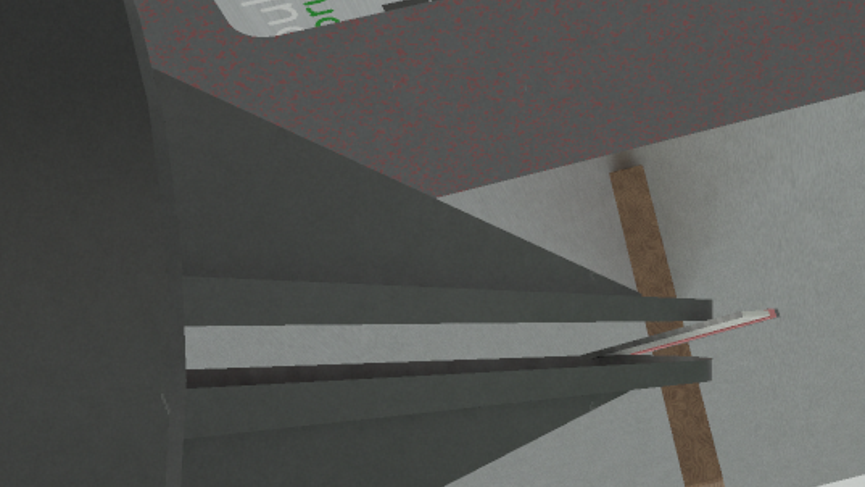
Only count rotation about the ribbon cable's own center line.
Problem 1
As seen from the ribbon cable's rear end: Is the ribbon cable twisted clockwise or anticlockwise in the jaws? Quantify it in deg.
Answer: 16° anticlockwise
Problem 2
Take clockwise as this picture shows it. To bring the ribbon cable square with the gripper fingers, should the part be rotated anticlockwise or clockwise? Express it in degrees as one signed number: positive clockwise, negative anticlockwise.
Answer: 16
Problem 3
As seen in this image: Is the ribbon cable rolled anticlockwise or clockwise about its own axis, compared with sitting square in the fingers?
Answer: Anticlockwise
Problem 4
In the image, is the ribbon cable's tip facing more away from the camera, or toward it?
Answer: Away
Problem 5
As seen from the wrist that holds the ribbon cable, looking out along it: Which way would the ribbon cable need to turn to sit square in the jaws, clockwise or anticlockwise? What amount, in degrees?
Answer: 16° clockwise
